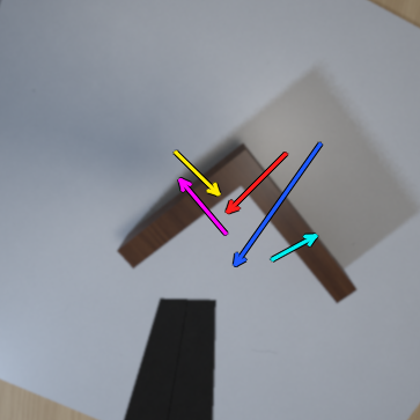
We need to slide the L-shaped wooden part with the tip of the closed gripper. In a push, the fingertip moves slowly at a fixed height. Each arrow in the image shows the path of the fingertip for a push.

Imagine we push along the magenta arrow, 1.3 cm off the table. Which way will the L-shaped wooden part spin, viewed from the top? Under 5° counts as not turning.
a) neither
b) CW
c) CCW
b
